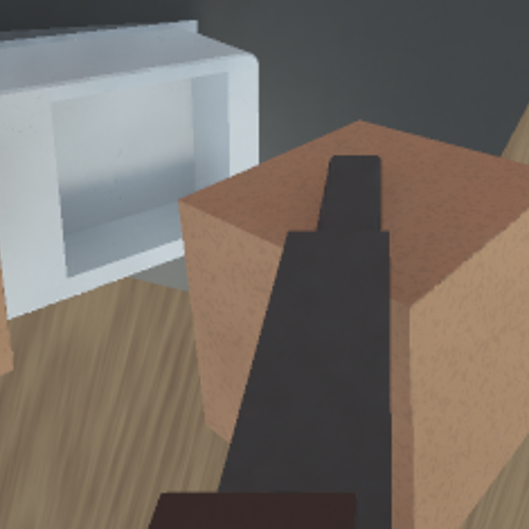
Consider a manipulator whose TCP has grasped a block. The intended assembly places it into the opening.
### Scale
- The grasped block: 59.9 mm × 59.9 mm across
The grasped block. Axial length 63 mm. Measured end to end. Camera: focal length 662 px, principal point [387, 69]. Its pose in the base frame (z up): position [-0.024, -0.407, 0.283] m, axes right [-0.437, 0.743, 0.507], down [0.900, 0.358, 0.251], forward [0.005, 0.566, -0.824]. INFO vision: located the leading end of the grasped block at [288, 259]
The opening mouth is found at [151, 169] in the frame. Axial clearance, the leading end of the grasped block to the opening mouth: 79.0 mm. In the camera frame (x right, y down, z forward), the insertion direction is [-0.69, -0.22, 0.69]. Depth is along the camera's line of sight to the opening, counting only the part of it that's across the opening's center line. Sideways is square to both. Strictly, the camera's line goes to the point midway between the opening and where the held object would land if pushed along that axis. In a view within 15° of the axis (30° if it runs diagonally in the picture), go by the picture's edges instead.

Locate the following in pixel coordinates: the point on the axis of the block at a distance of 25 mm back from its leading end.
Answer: [359, 293]
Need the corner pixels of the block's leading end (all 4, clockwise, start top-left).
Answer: [177, 199], [358, 120], [366, 302], [205, 424]
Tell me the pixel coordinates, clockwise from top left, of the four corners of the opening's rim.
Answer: [50, 102], [228, 71], [230, 221], [67, 278]
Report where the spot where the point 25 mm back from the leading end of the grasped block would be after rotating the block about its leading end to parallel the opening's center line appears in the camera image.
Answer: [349, 304]
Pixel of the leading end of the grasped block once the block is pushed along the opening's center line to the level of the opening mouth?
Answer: [154, 163]
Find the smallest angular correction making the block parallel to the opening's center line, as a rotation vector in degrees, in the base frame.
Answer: [6, 6, -1]
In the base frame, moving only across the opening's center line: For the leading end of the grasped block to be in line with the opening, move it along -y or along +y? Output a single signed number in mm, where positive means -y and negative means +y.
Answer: 0.0
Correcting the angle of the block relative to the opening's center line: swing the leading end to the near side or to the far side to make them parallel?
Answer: Far side
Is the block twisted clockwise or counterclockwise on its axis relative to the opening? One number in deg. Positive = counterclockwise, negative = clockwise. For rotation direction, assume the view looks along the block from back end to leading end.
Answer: 3
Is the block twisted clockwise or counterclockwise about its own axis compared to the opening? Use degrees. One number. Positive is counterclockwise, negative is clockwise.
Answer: 3
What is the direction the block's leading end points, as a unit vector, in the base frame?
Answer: [0.21, -0.29, -0.93]
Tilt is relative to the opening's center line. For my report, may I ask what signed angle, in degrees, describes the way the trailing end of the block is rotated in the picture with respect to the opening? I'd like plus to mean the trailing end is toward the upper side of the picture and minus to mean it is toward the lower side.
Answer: +7°
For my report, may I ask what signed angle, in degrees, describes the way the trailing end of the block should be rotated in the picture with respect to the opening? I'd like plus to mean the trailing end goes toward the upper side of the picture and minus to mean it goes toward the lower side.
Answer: -7°
